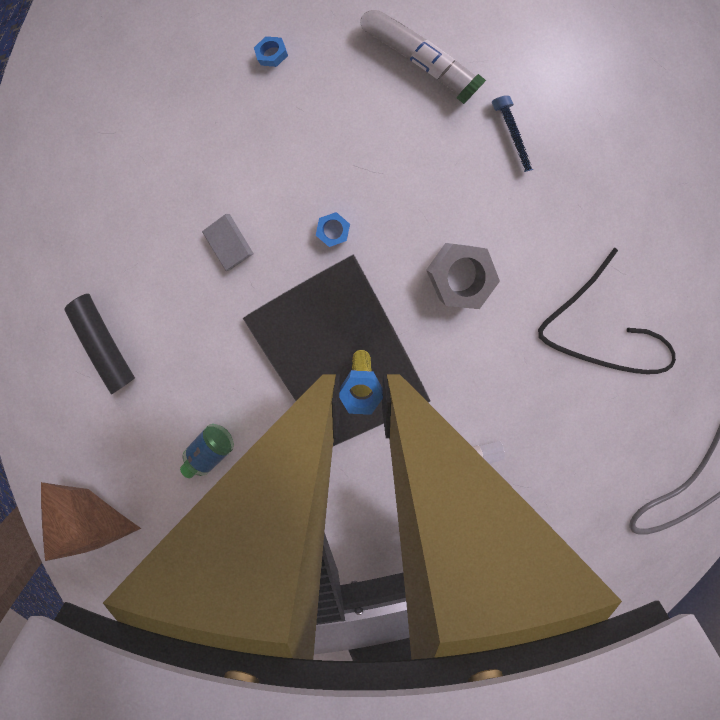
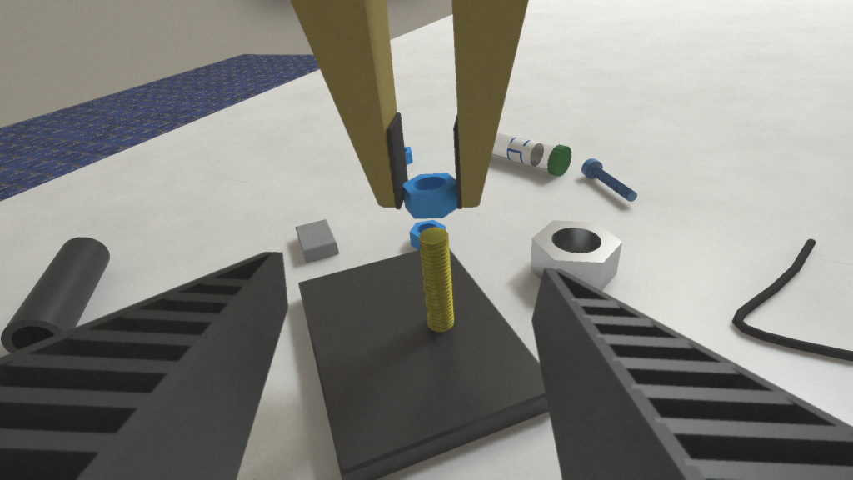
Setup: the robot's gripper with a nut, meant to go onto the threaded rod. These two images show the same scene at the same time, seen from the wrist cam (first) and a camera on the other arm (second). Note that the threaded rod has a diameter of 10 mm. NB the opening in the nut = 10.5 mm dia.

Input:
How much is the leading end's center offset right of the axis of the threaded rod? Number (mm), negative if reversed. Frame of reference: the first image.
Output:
0
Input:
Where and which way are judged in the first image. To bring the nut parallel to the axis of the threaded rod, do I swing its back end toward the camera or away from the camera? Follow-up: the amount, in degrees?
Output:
Away, 2 degrees
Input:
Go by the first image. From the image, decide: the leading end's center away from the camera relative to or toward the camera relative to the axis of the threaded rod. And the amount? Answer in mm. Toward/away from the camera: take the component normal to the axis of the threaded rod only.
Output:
Toward, 3 mm
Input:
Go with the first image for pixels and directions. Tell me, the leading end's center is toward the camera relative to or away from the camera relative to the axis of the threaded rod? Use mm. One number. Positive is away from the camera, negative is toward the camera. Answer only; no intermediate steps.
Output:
-3
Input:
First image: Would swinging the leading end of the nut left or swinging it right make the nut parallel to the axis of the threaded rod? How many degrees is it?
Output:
Left, 3 degrees
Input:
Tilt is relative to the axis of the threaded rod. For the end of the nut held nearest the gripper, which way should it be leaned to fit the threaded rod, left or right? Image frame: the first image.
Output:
right
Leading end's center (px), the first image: (361, 388)
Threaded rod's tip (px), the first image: (361, 387)
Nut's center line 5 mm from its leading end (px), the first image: (361, 393)
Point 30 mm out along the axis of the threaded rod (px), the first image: (362, 420)
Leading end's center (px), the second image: (432, 207)
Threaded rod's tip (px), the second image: (433, 234)
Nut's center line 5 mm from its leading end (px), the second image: (431, 193)
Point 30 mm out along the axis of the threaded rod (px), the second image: (426, 147)
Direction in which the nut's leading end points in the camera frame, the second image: [0.12, 0.86, 0.49]
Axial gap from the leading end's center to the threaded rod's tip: 8 mm
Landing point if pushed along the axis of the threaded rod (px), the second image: (434, 229)
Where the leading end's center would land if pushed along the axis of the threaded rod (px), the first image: (361, 380)
